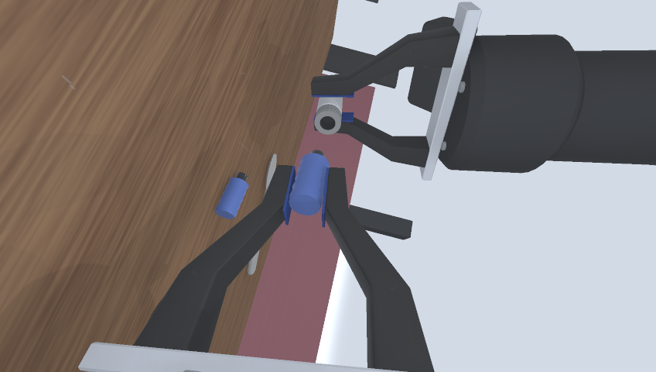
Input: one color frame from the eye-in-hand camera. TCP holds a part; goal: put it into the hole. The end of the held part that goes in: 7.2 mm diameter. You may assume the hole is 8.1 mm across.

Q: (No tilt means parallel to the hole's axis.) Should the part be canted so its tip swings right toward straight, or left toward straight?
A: Left
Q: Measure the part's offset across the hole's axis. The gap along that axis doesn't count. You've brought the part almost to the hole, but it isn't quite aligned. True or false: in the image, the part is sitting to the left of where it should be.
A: True
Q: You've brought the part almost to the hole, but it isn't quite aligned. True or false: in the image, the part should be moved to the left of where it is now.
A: False
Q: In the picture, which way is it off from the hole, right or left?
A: left
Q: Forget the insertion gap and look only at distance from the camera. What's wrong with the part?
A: Too far from the camera.
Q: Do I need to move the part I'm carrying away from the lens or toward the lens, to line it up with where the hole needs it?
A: I need to move it toward the lens.
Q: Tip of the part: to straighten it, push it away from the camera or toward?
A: Away
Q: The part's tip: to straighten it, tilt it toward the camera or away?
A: Away, by 2.3°.
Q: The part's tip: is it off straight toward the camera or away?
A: Toward, by 2.3°.
